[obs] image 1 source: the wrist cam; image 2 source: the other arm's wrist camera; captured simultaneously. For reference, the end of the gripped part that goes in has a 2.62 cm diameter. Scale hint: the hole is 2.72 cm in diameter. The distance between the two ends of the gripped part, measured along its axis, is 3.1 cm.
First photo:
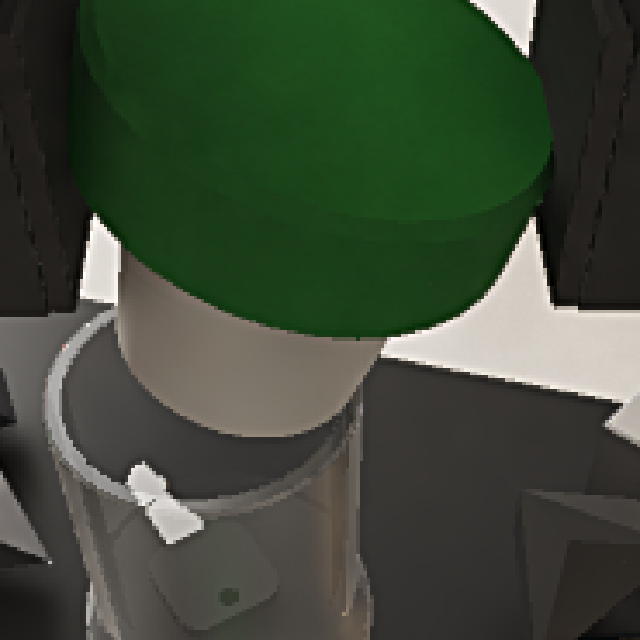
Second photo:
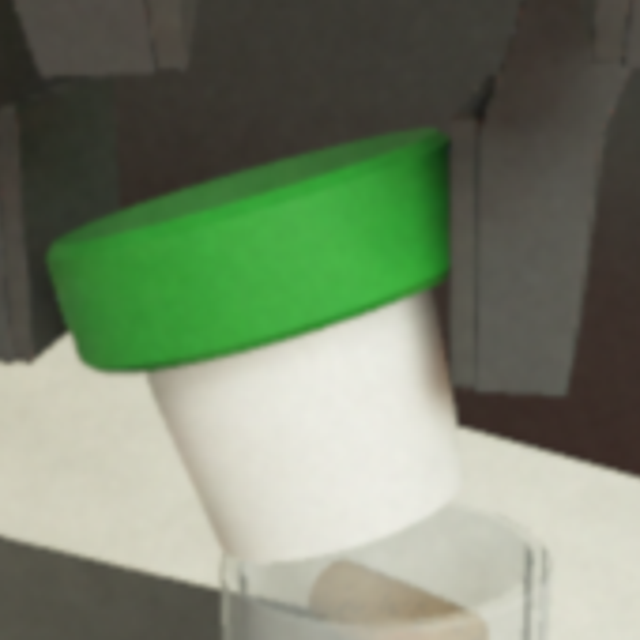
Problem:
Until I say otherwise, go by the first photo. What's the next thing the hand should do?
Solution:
Tilt the gripped part's top 16° left and 3° to the far side, pivoting on its lower end. Move the gripped part 4.0 mm left and 1.0 mm to the near side. Then push it straight in.
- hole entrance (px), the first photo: (203, 388)
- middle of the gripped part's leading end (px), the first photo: (240, 340)
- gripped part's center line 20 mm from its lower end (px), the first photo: (296, 170)
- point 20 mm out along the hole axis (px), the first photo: (182, 221)
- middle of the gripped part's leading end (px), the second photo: (341, 508)
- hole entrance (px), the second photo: (386, 555)
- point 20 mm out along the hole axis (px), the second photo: (386, 346)
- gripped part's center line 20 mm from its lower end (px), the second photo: (278, 298)
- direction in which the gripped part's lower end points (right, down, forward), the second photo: [0.27, 0.94, 0.19]
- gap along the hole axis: 5.0 mm
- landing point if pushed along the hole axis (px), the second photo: (342, 558)
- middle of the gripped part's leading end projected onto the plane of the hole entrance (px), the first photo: (243, 376)

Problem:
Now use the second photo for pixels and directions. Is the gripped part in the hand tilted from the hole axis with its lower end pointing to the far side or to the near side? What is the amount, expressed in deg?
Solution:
near side, 4°

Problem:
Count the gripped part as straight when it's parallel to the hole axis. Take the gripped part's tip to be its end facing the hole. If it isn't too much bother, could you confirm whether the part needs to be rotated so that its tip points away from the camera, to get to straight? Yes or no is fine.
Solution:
Yes
